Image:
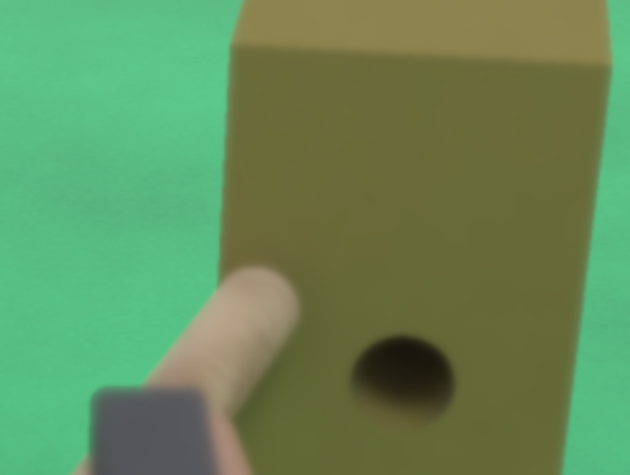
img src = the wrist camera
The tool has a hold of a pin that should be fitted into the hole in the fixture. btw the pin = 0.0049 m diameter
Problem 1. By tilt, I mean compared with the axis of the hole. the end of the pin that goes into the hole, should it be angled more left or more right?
left
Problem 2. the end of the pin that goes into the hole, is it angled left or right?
right
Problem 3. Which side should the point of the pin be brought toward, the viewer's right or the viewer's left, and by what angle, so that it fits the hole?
The viewer's left, 11°
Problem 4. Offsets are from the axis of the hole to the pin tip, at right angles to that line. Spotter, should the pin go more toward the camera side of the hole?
No
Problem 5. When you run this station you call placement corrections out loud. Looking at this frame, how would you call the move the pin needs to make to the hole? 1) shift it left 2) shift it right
2
